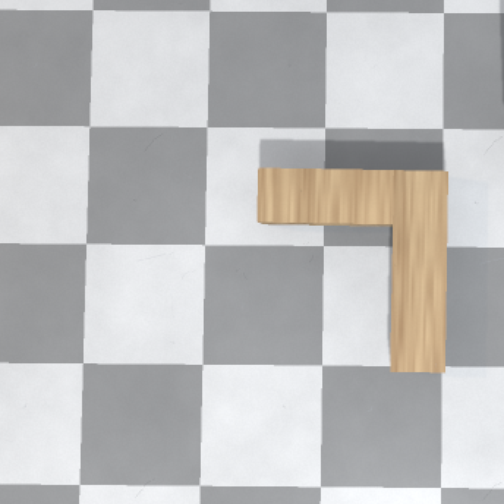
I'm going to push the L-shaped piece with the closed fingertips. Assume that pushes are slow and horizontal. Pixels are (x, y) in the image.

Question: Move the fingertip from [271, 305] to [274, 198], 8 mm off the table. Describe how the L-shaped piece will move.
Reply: It slides, and turns clockwise by about 25° (seen from above).
